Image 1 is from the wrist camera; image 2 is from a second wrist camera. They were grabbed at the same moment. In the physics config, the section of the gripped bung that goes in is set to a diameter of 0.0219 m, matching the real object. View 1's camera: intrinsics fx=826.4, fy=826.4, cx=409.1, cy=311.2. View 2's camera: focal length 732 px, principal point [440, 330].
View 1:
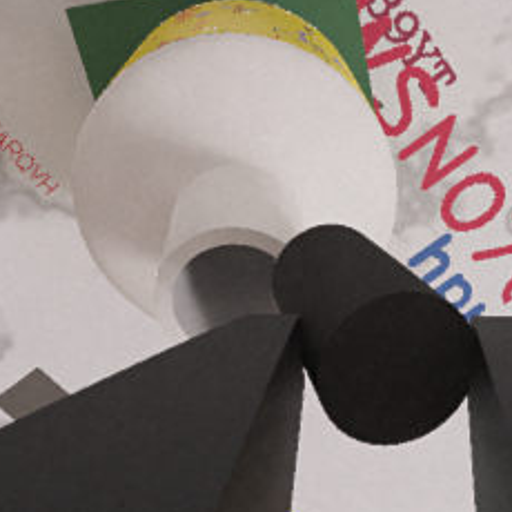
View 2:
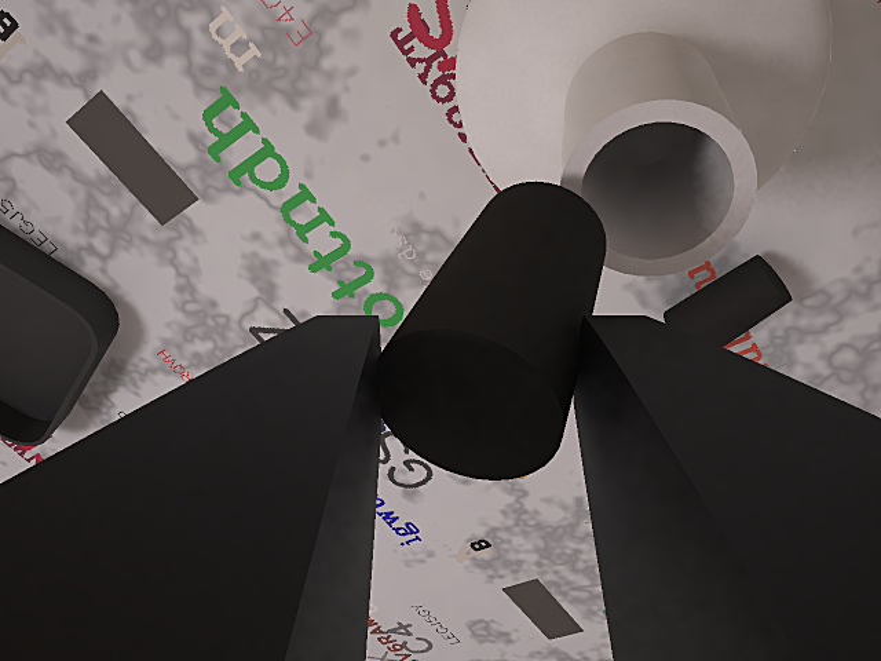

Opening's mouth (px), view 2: [655, 194]
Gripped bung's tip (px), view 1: [328, 278]

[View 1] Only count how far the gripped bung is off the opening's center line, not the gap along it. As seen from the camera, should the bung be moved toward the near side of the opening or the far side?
far

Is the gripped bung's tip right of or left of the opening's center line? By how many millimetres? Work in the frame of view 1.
17 mm right
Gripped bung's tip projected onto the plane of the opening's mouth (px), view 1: [325, 265]
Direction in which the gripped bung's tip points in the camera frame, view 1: [-0.34, -0.36, 0.87]
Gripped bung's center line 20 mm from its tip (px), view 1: [360, 320]
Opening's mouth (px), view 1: [235, 301]
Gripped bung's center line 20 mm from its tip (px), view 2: [506, 316]
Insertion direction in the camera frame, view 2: [0.16, -0.57, 0.81]
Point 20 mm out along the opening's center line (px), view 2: [667, 259]
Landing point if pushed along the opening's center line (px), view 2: [542, 223]

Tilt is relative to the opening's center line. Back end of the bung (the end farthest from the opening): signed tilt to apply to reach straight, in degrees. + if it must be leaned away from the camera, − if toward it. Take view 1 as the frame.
3°

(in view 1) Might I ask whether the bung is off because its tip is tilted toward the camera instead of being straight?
No
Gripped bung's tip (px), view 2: [540, 241]
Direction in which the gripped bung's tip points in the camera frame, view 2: [0.33, -0.59, 0.73]

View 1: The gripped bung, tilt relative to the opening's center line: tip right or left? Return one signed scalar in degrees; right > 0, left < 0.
-10

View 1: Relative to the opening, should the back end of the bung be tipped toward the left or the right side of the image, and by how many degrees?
Toward the left side, 10 degrees
